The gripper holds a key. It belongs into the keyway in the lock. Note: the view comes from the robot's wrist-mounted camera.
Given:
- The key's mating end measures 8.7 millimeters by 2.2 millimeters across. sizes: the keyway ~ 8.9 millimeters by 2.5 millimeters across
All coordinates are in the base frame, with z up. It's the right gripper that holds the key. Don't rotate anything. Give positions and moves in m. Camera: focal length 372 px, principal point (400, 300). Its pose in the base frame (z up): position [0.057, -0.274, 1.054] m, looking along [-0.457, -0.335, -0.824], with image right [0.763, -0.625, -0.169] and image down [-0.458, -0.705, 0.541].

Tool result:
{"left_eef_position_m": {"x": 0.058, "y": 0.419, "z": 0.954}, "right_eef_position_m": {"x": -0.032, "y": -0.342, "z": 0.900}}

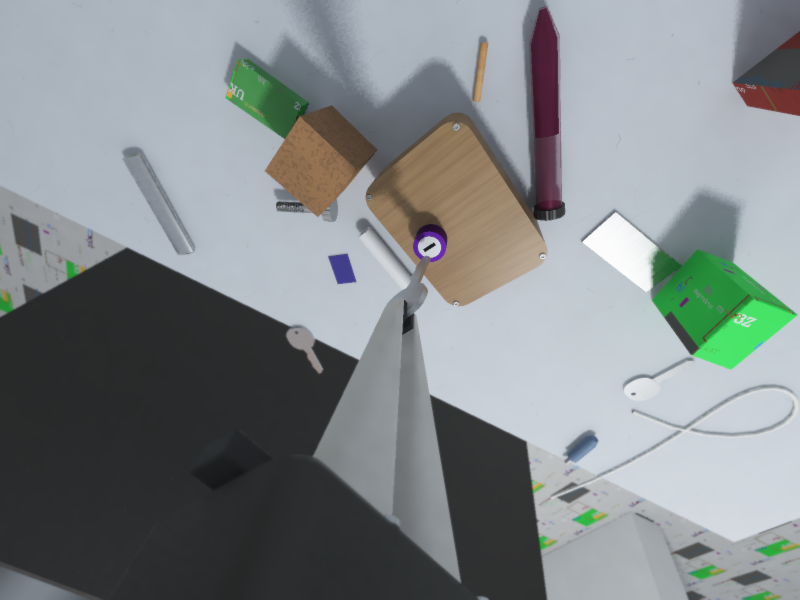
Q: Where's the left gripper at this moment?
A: {"x": 0.058, "y": 0.419, "z": 0.954}
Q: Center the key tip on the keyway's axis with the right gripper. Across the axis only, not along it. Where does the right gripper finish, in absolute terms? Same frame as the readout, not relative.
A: {"x": -0.029, "y": -0.341, "z": 0.900}
